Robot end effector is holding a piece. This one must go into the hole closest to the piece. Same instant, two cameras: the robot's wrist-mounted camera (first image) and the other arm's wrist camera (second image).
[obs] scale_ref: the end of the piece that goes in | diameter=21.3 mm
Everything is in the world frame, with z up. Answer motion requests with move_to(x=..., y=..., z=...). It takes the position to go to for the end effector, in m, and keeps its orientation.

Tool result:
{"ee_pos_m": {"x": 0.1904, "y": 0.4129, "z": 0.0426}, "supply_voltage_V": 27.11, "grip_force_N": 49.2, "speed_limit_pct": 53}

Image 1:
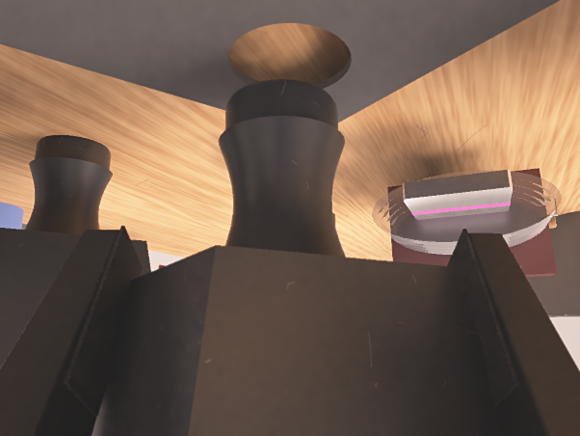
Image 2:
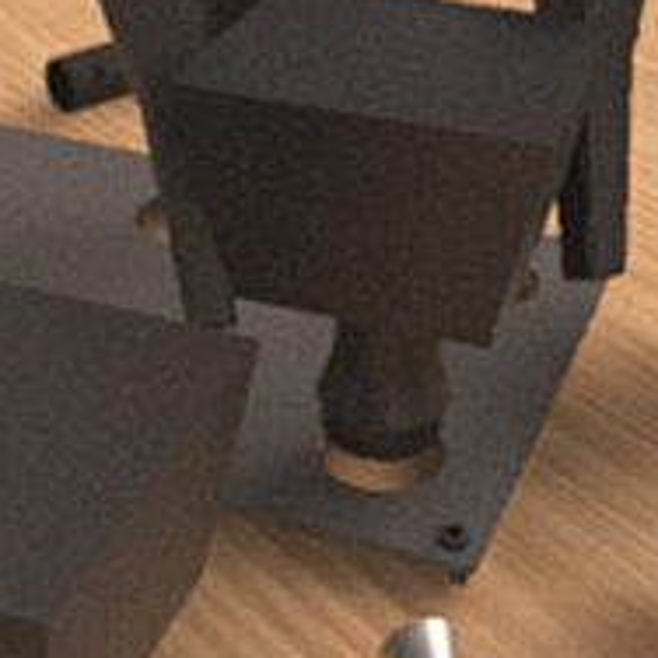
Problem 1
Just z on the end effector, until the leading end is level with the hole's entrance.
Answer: move_to(x=0.1904, y=0.4129, z=0.0349)
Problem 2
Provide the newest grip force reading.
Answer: 49.2 N
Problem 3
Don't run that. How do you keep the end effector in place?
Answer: move_to(x=0.1904, y=0.4129, z=0.0426)
